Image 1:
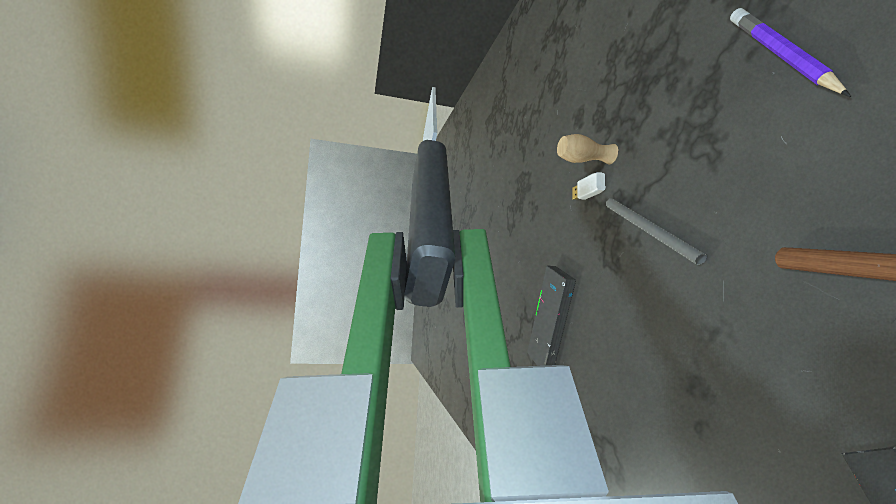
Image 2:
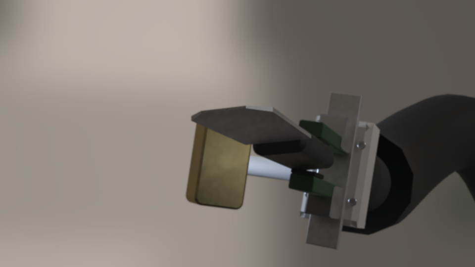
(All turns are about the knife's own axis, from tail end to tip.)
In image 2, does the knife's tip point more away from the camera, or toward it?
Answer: toward
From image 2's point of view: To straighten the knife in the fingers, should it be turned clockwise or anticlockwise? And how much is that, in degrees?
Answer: 14 degrees clockwise
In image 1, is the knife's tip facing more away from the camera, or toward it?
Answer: away
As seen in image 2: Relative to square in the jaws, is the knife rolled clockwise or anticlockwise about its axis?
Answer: anticlockwise
